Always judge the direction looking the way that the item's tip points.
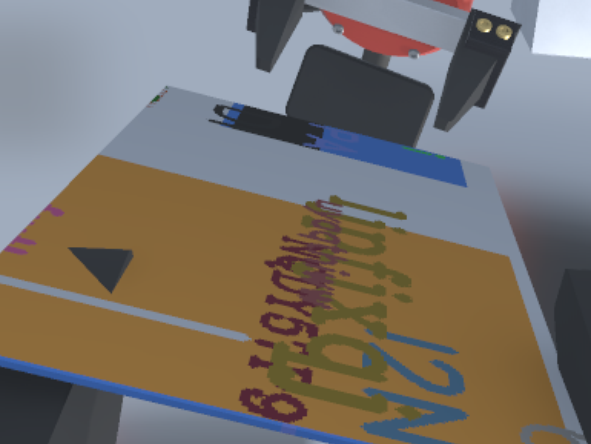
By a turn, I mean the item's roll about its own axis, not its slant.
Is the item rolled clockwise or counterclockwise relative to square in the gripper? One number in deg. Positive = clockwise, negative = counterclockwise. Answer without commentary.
+12
